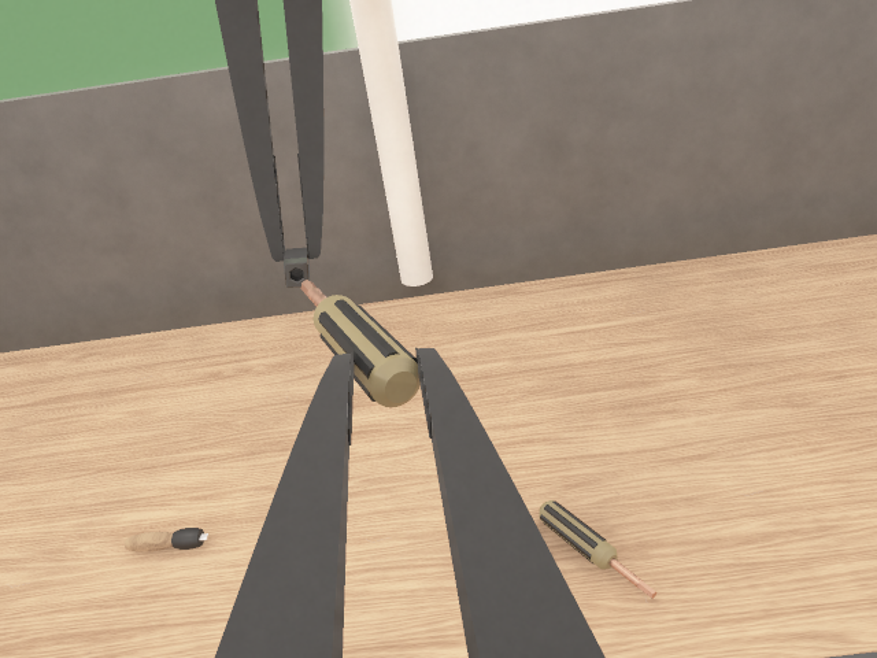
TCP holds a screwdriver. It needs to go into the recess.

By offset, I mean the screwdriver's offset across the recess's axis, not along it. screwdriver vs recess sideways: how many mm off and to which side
4 mm, right
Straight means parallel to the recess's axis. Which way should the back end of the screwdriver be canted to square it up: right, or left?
It should be canted left.
